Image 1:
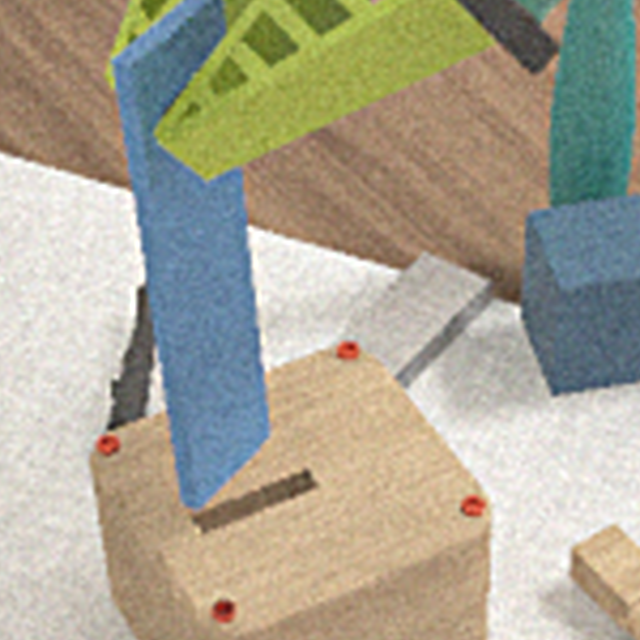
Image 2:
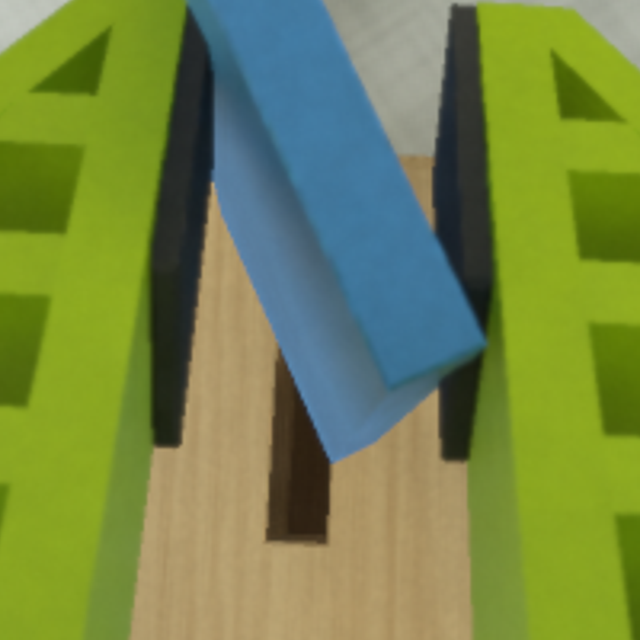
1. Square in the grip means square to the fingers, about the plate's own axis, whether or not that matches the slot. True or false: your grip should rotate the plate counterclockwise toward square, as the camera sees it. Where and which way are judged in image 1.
False

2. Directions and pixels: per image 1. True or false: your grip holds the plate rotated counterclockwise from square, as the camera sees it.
True

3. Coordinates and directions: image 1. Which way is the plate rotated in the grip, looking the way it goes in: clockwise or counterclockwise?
counterclockwise

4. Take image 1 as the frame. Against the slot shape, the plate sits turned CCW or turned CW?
CCW

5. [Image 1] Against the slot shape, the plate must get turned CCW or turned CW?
CW

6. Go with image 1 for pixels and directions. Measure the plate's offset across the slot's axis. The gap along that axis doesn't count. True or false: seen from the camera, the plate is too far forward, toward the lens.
True

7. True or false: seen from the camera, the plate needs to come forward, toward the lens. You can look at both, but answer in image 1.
False

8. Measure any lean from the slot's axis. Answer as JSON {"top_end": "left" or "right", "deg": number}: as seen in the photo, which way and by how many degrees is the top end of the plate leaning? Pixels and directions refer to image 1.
{"top_end": "left", "deg": 1.7}

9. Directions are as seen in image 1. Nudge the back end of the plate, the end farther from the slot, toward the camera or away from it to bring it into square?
Toward the camera

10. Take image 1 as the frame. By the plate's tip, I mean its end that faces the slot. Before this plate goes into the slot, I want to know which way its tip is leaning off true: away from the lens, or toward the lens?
Toward the lens

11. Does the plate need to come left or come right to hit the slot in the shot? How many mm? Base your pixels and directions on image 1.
Right, 5.0 mm

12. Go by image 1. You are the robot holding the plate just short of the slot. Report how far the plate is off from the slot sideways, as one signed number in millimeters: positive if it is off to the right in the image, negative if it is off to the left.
-5.0 mm
